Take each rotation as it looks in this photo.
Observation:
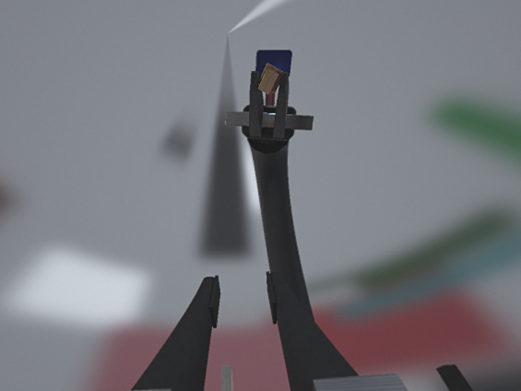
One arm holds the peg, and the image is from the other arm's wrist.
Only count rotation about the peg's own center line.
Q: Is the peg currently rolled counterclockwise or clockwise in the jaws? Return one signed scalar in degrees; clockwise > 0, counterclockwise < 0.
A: 24

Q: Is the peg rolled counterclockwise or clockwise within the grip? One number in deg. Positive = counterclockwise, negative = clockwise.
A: -24
